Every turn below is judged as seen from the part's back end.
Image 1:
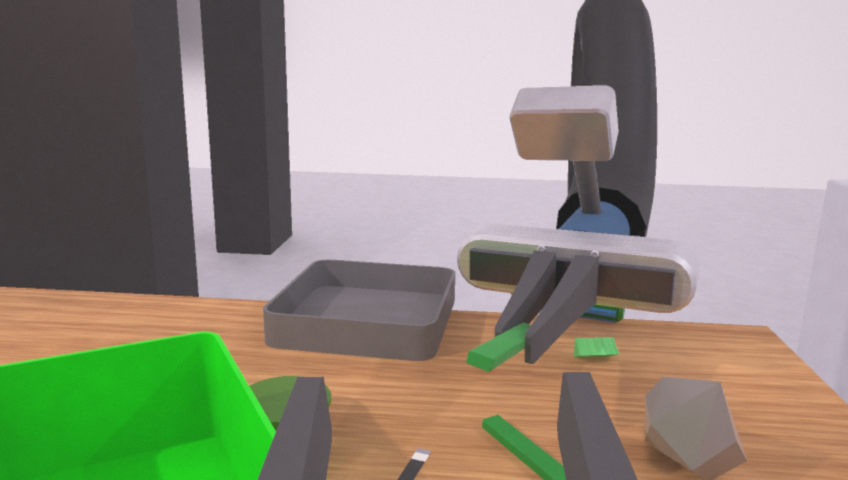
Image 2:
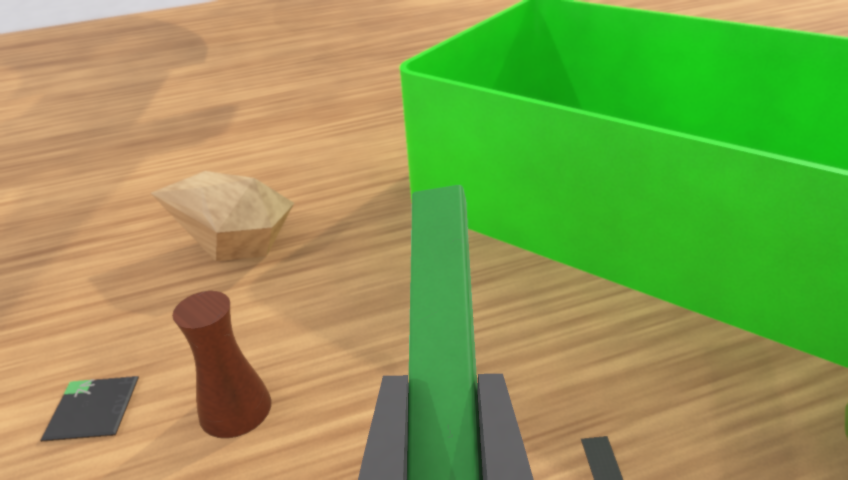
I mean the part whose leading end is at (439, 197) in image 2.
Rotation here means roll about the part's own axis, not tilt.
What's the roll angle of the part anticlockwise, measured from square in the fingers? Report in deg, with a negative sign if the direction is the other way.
11
